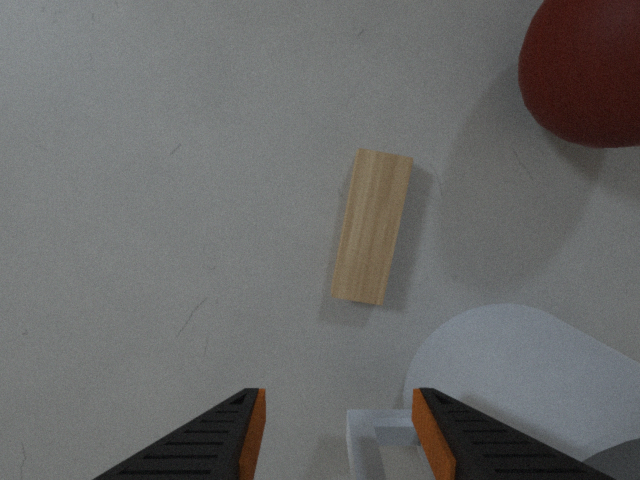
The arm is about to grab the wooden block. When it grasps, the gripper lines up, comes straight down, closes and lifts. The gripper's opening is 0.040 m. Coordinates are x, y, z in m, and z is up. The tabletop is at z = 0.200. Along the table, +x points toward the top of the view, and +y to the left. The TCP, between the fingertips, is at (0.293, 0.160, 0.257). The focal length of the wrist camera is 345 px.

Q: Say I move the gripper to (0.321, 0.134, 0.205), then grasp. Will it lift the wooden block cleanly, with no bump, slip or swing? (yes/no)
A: no

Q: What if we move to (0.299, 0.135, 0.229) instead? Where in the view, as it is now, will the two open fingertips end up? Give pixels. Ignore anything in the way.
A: (349, 338) and (462, 339)

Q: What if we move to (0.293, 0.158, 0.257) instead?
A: (275, 402) and (420, 402)
